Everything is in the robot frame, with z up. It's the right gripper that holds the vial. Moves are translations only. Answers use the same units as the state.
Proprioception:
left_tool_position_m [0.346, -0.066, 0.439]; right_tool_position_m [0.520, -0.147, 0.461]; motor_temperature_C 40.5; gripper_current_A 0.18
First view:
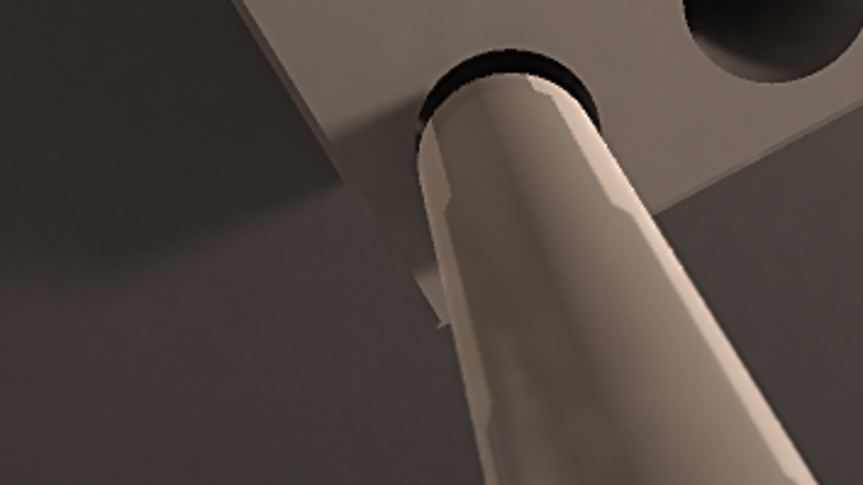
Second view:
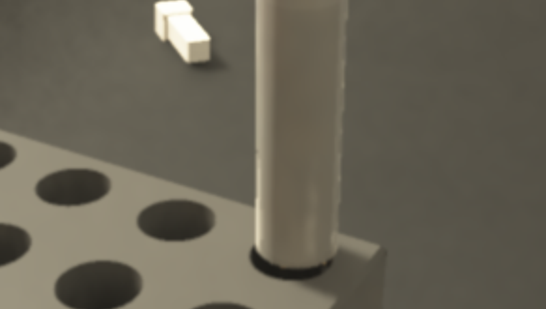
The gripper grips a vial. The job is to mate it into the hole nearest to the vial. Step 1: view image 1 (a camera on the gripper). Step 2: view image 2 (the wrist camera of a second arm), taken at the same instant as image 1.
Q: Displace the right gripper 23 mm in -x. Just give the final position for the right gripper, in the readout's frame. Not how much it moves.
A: [0.497, -0.147, 0.461]
